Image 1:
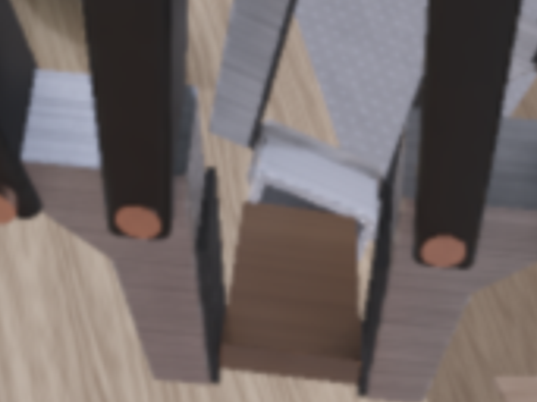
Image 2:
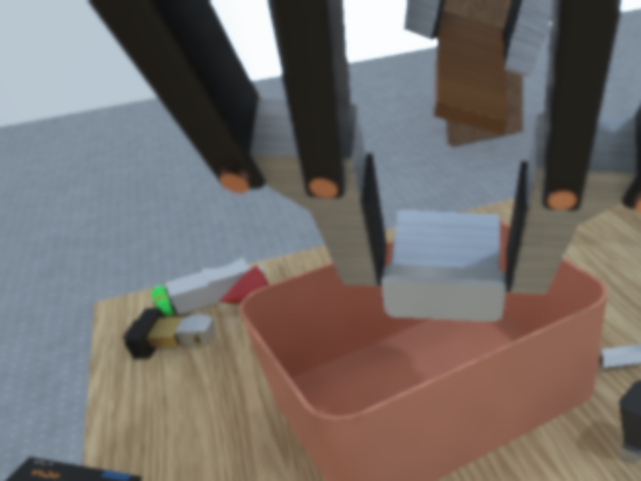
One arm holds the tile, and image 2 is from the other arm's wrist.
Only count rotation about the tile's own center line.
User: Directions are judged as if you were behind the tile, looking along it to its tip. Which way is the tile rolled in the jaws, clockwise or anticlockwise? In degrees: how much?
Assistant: clockwise, 3 deg
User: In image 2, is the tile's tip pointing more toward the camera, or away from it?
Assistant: toward
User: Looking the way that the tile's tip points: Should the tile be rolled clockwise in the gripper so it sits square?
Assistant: no
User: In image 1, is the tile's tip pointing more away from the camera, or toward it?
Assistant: away
